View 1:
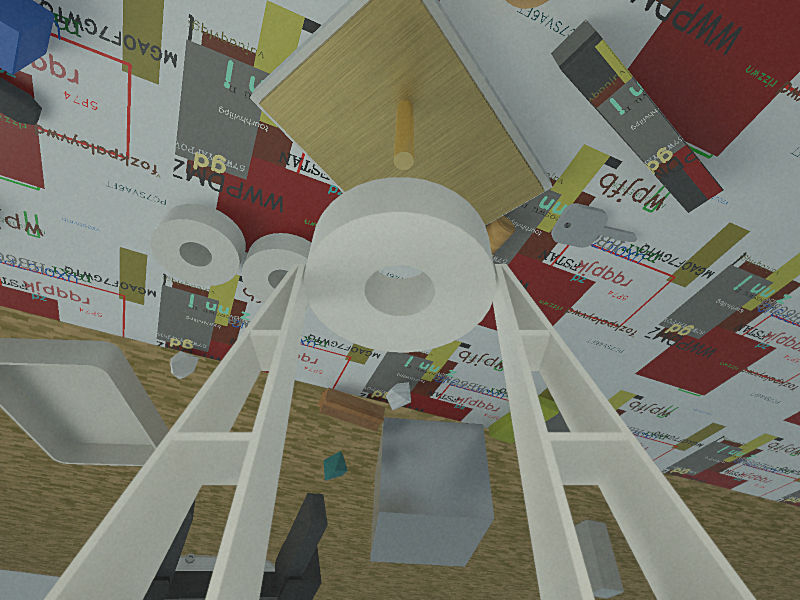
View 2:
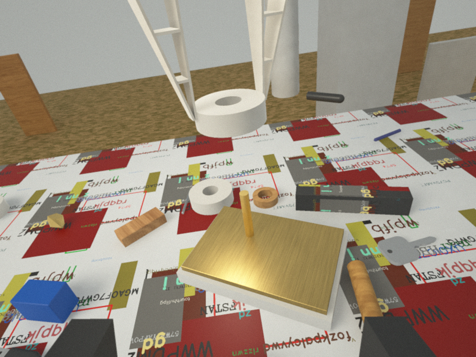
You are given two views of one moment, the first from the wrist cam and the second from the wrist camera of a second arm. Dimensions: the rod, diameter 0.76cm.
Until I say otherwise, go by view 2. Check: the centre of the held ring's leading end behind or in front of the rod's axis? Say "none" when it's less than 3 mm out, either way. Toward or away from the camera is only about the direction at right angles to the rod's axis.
behind
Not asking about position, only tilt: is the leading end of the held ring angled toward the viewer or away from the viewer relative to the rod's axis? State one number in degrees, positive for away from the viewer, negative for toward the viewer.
0
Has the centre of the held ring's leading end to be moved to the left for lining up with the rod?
no
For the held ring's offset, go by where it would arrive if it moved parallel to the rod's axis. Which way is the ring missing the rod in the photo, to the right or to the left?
It's missing it to the left.
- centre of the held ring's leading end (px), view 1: (400, 254)
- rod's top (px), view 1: (403, 161)
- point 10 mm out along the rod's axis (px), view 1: (403, 174)
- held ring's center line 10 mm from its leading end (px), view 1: (400, 278)
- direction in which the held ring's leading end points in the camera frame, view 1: [0.02, -0.70, 0.71]
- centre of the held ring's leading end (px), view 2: (231, 121)
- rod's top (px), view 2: (243, 192)
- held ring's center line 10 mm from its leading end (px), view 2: (229, 108)
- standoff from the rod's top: 60 mm
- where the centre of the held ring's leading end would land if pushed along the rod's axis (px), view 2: (241, 190)
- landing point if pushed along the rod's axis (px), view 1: (403, 151)
